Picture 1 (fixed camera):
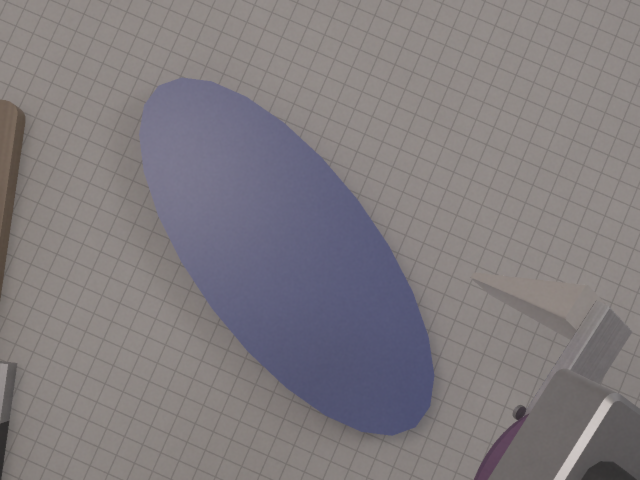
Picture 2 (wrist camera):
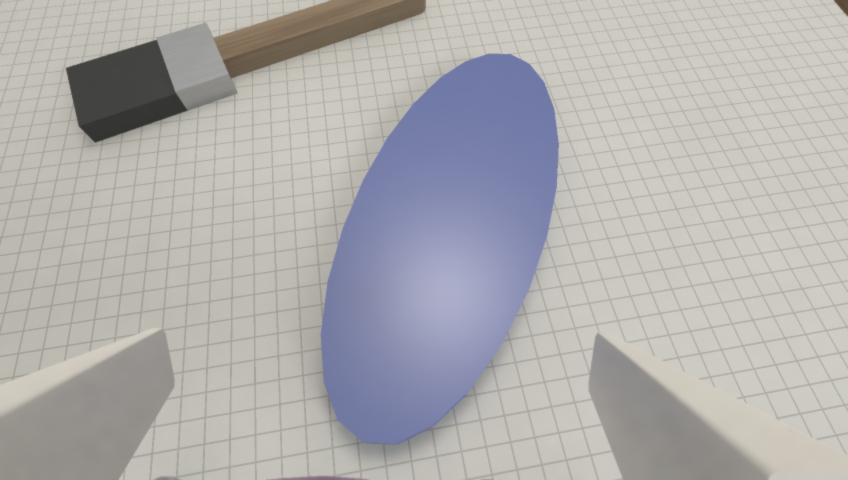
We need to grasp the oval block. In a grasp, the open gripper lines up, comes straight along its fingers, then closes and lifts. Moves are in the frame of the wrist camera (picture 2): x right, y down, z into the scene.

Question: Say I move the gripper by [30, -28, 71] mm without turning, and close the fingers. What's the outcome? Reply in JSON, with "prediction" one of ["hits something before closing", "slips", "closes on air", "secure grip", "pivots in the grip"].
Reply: {"prediction": "hits something before closing"}

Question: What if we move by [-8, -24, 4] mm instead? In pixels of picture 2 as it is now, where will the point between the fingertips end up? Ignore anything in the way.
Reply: [351, 258]

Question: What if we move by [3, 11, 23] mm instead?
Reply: [397, 374]
